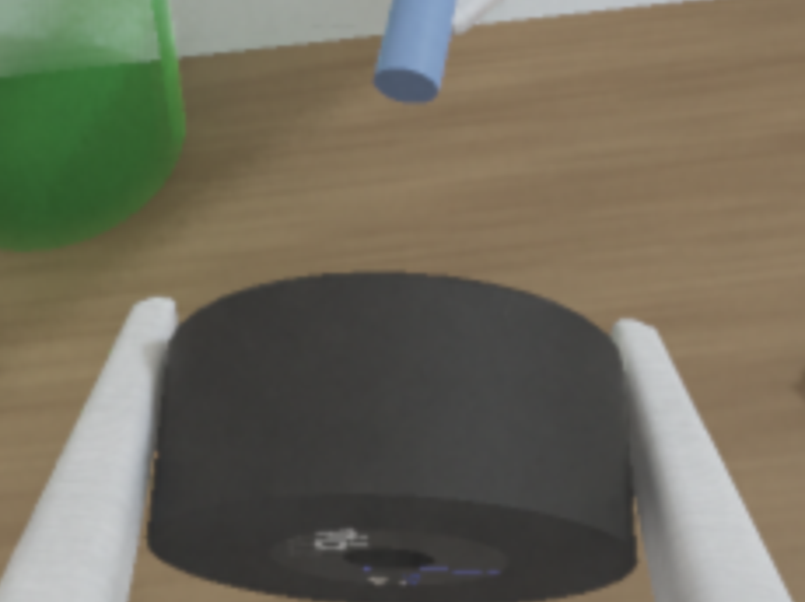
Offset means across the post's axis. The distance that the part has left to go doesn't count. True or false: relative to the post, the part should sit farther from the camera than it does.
True

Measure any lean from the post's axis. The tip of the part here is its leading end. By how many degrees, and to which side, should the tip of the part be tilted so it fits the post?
10° to the right

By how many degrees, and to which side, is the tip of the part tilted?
10° to the left

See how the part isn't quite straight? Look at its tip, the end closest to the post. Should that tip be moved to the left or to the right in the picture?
Right

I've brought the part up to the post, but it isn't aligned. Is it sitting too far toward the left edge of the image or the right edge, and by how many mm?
The right edge, 4 mm

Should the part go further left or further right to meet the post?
left
